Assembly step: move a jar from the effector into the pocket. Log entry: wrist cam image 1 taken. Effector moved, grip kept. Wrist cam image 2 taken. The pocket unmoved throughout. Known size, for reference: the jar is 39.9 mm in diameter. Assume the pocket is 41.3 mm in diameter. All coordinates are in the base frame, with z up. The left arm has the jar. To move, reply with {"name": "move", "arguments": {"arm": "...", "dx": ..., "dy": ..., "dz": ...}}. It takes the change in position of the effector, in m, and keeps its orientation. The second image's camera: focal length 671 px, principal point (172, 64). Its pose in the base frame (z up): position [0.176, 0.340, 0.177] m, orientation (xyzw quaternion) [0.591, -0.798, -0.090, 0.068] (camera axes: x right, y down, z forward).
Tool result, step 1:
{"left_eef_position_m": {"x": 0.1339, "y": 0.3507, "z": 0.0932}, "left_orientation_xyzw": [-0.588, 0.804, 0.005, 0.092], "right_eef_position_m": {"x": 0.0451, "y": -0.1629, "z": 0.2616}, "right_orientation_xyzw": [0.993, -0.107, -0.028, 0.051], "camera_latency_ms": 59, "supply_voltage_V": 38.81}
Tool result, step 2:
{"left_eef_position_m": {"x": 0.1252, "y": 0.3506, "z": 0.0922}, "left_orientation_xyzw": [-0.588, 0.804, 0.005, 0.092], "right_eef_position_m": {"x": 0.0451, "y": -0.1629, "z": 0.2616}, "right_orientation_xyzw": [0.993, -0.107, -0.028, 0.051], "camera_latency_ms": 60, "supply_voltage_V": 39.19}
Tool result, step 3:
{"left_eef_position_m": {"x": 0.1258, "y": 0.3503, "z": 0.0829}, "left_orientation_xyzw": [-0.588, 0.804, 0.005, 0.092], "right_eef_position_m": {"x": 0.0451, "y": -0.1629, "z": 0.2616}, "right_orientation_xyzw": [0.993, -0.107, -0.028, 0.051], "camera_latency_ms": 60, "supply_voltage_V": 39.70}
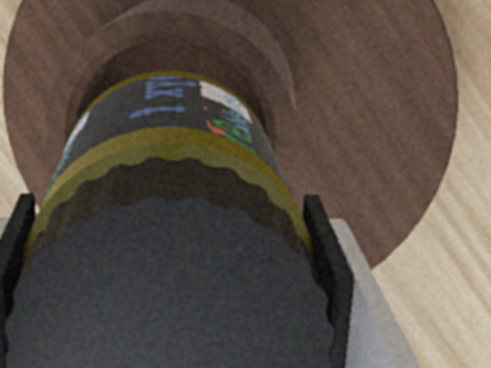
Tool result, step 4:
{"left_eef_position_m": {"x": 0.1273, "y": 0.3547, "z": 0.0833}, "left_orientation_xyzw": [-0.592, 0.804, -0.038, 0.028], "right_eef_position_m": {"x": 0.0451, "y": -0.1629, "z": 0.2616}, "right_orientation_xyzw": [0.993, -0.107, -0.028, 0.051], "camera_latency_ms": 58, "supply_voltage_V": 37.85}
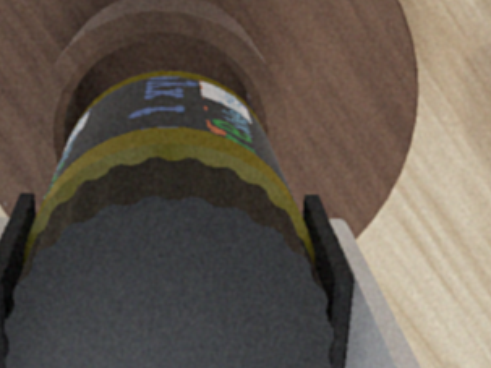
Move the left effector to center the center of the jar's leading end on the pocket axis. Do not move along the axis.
{"name": "move", "arguments": {"arm": "left", "dx": 0.0028, "dy": 0.0010, "dz": 0.0000}}
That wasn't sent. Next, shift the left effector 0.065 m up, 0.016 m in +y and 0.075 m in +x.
{"name": "move", "arguments": {"arm": "left", "dx": 0.0750, "dy": 0.0160, "dz": 0.0650}}
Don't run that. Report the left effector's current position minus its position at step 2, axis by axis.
{"x": 0.0021, "y": 0.0041, "z": -0.0089}
